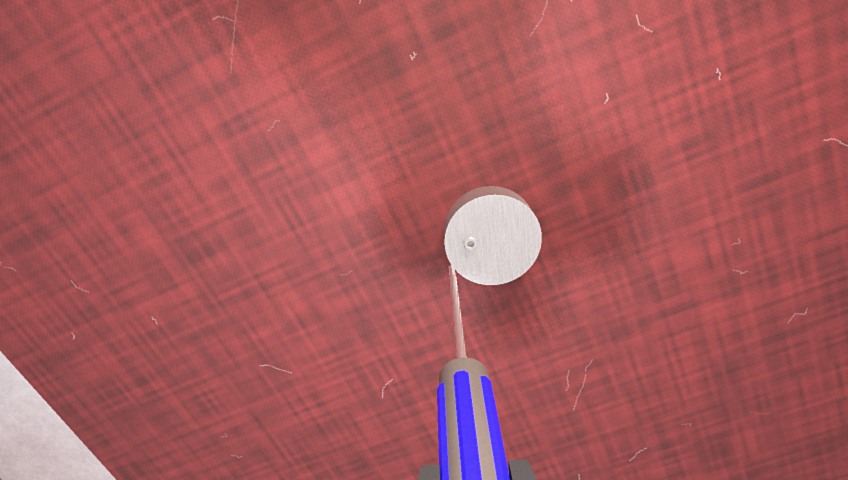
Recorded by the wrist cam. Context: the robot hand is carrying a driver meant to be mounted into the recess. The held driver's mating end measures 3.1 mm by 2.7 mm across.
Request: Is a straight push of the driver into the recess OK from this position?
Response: No. Twist the driver 3° counterclockwise, as seen from its rear end. Move the driver 11 mm right and 3 mm farther from the camera. Then push it straight in.
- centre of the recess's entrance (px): (470, 244)
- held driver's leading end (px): (451, 267)
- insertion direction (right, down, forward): [0.02, -0.36, 0.93]
